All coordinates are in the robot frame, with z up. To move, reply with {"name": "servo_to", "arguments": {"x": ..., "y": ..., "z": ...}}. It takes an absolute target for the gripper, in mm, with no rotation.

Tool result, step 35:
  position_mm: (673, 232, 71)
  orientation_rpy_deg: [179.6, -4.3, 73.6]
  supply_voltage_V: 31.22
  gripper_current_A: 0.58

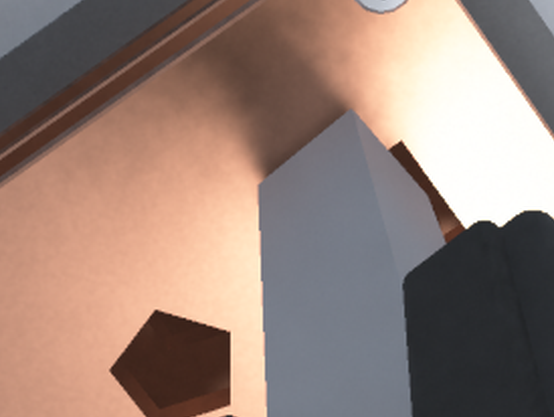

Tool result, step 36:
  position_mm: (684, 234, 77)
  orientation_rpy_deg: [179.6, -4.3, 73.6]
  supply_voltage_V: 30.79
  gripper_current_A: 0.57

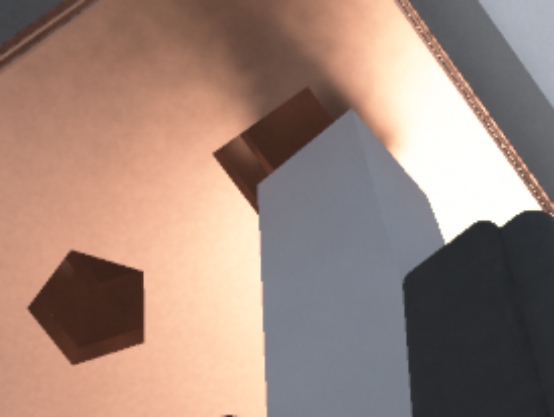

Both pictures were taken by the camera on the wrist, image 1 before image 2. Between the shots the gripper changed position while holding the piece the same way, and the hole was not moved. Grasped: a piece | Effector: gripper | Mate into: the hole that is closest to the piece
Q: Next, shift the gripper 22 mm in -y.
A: {"name": "servo_to", "arguments": {"x": 684, "y": 212, "z": 77}}
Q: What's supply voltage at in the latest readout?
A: 30.79 V
